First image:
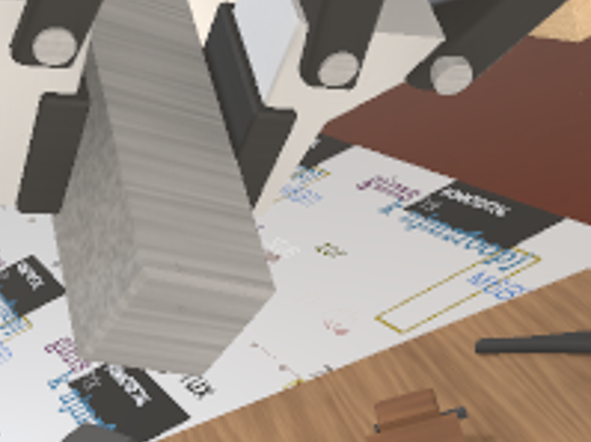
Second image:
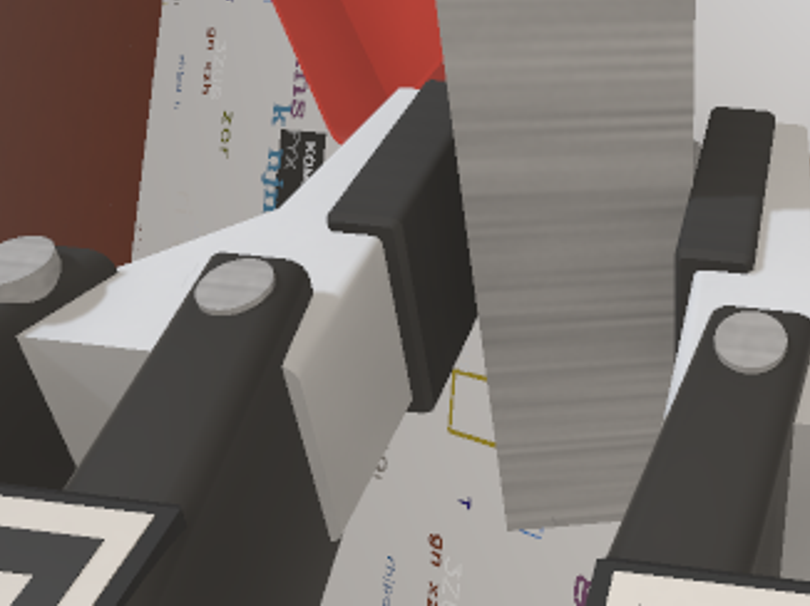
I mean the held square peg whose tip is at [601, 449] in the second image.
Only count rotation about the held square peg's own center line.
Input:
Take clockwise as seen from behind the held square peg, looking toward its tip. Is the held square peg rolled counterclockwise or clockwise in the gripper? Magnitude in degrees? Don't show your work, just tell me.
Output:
counterclockwise, 13 deg
